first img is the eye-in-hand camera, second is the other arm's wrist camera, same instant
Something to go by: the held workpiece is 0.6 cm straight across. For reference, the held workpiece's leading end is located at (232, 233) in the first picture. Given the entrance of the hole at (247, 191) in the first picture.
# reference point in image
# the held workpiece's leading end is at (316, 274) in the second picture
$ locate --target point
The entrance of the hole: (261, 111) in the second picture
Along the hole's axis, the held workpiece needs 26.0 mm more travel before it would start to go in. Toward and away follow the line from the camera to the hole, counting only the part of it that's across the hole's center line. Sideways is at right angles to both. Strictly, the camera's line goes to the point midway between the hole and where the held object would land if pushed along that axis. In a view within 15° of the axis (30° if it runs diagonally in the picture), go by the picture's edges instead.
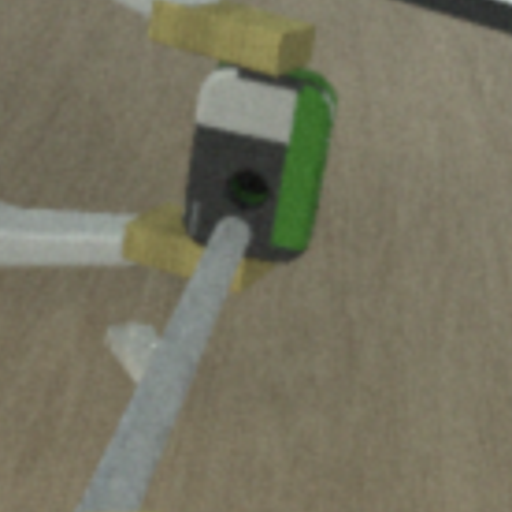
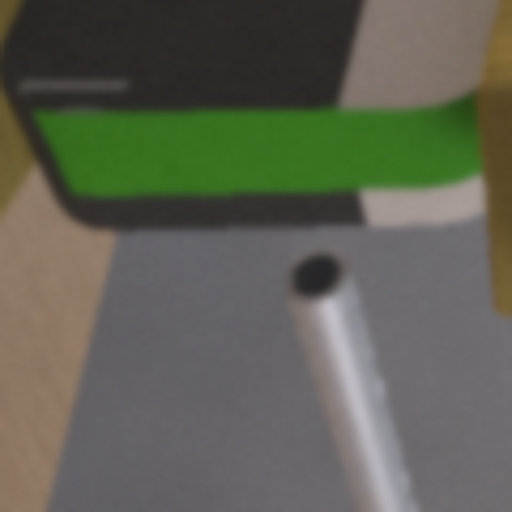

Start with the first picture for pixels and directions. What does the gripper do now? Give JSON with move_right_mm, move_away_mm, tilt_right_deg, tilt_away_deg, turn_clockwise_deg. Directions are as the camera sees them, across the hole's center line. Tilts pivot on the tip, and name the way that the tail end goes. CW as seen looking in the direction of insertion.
{"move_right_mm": -0.6, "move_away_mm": 0.1, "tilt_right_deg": 0, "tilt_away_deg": 0, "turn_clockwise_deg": 0}
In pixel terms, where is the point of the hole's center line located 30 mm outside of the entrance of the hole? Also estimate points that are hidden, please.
(226, 239)
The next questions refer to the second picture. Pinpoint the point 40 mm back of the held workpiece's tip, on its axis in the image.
(375, 469)
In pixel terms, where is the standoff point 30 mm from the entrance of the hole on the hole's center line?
(322, 303)
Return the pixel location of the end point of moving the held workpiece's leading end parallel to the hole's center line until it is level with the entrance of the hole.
(263, 105)
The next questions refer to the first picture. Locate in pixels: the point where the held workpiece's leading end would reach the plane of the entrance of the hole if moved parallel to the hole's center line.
(250, 192)
